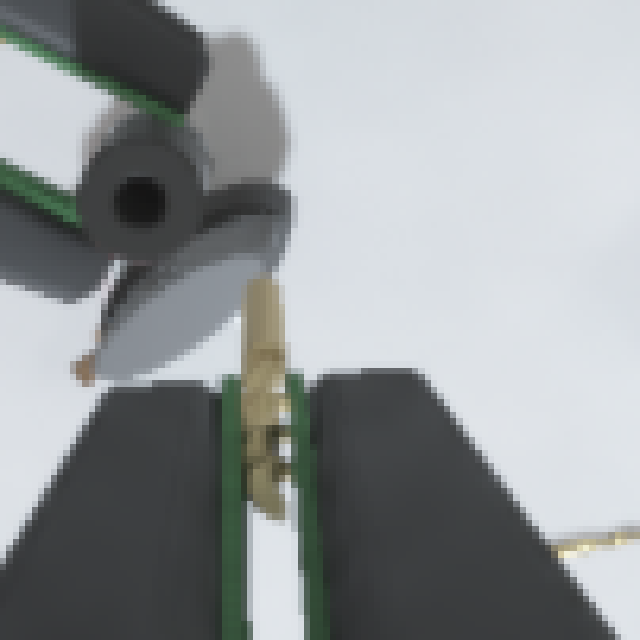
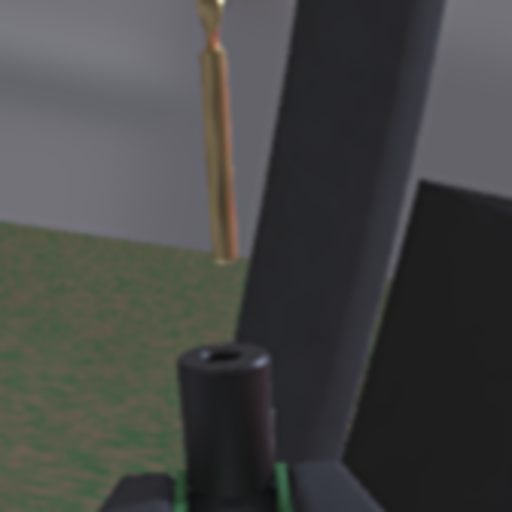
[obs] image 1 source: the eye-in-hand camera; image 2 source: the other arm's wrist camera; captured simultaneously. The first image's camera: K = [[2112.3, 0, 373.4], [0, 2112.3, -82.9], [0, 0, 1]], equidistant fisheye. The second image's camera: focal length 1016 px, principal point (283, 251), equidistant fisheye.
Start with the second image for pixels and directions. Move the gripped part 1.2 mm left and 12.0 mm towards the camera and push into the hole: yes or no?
Yes. It's already straight, so go ahead.

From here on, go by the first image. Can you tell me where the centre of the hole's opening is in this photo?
(140, 201)

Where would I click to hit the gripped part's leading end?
(262, 295)

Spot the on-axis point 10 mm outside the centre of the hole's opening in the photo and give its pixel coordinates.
(133, 219)

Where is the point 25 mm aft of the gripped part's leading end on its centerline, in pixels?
(264, 360)

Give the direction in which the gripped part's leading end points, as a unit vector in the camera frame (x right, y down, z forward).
[-0.06, 0.00, 1.00]

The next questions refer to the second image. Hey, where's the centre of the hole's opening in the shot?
(222, 355)

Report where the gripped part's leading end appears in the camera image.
(225, 260)

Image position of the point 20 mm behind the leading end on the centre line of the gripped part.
(215, 103)

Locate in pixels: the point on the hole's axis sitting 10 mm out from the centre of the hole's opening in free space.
(216, 272)

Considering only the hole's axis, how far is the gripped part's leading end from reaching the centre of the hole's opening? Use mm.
8.8 mm

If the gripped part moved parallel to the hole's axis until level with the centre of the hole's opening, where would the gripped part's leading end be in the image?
(229, 327)

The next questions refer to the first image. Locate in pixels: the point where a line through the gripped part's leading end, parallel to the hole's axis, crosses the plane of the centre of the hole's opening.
(262, 276)

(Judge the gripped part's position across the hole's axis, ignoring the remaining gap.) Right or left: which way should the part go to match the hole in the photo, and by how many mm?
Left, 10.2 mm

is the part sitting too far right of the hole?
yes

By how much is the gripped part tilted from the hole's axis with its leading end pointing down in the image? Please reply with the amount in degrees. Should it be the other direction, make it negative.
0
